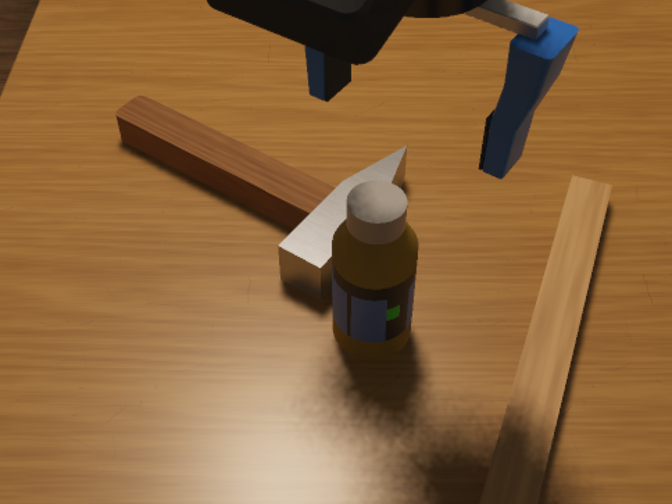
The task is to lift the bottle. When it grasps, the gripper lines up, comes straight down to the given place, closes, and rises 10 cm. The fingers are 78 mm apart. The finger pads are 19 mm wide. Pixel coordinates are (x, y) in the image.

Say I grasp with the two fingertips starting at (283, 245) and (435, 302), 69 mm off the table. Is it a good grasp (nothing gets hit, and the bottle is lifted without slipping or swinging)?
No
